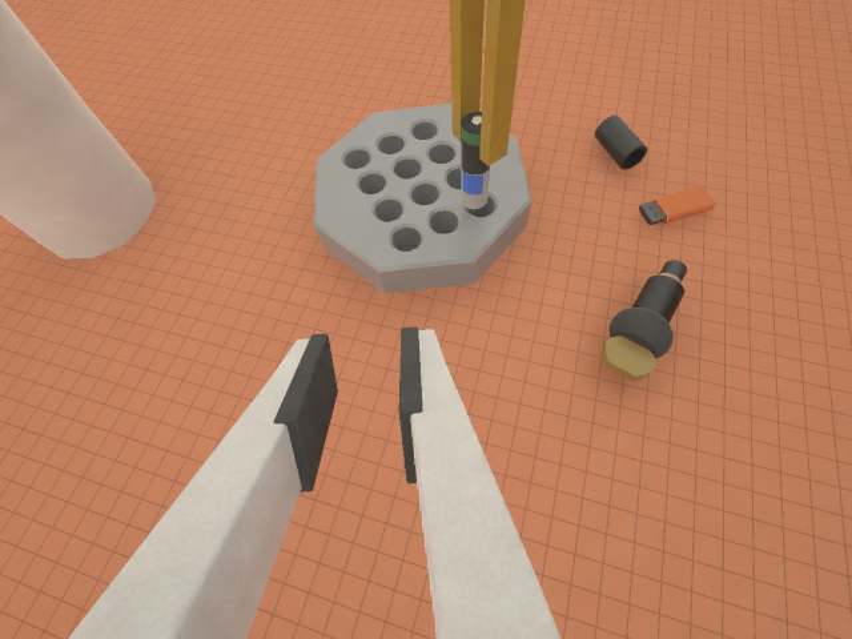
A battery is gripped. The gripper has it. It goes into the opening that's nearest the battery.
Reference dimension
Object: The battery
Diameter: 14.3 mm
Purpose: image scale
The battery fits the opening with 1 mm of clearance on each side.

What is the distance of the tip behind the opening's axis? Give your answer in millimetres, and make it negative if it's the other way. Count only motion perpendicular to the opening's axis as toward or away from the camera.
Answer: -3
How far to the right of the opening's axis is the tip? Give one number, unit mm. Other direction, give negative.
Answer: -4
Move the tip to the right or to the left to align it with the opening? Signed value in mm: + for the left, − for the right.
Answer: -4
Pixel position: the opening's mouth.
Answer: [480, 203]
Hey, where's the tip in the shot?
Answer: [474, 199]
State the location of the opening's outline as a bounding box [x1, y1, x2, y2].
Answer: [466, 192, 495, 215]
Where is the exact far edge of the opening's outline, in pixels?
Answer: [481, 192]
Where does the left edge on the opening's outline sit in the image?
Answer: [466, 203]
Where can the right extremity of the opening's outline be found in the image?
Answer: [495, 203]
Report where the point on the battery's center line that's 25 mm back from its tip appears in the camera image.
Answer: [475, 164]
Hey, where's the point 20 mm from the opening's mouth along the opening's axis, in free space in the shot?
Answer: [482, 177]
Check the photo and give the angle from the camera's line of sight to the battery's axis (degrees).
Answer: 42
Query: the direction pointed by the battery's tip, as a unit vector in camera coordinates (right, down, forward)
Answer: [0.07, 0.45, 0.89]
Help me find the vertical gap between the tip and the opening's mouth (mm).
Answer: 7
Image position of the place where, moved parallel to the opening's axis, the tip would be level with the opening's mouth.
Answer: [473, 207]
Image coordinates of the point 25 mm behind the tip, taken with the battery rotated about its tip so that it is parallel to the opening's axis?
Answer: [475, 164]
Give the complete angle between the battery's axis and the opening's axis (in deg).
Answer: 0
